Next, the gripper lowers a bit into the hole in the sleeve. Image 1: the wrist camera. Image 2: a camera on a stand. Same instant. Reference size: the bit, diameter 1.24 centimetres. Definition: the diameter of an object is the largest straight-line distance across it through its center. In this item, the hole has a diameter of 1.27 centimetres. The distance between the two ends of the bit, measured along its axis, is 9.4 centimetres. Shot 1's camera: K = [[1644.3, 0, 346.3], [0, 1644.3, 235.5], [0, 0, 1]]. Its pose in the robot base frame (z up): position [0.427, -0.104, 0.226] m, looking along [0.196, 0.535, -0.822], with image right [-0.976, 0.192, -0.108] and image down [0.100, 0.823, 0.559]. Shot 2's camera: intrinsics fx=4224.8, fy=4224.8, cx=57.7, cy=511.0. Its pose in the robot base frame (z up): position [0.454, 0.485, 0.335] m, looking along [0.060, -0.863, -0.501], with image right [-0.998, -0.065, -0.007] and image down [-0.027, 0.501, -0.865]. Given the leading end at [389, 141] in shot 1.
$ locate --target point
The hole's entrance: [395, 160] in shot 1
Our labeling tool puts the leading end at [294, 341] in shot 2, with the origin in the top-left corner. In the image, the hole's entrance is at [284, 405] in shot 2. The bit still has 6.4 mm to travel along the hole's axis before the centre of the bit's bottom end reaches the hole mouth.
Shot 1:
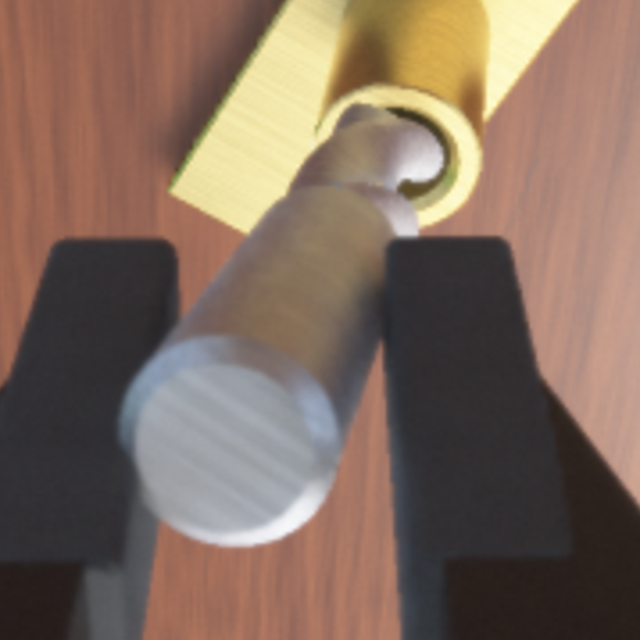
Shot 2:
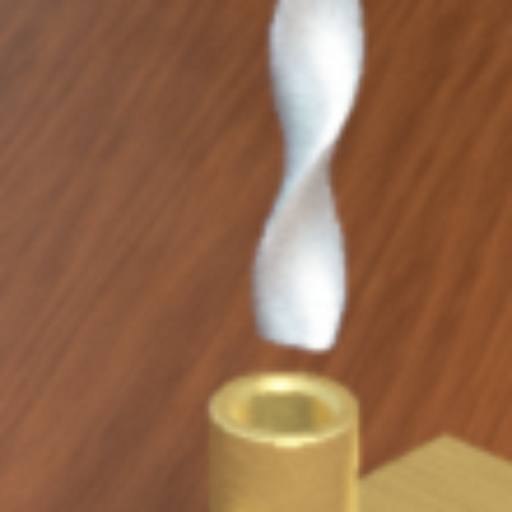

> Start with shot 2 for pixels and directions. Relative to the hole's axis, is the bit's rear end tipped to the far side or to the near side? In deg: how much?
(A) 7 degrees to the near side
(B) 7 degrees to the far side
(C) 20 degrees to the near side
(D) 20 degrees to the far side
D

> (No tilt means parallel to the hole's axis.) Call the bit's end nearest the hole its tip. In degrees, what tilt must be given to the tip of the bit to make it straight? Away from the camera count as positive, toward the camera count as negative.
+20°

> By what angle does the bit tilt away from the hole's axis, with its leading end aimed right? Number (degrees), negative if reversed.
-3

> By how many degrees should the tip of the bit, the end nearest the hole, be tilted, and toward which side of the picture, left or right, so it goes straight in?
3° to the right

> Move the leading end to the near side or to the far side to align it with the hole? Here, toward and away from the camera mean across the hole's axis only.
Near side

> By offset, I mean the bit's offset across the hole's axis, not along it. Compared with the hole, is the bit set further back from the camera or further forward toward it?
Further back

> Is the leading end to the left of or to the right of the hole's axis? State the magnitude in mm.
Right, 1.1 mm
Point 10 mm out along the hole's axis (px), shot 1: [387, 207]
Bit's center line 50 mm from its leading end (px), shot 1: [329, 253]
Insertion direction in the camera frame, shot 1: [0.11, -0.56, 0.82]
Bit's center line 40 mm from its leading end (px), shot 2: [316, 41]
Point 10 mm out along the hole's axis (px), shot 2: [286, 338]
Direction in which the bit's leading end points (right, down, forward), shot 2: [-0.06, 0.98, 0.17]
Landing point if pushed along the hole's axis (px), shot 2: [293, 383]
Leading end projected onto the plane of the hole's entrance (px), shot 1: [394, 112]

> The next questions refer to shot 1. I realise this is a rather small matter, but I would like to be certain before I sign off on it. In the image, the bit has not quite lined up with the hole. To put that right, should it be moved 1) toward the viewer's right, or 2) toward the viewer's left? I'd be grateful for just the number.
1
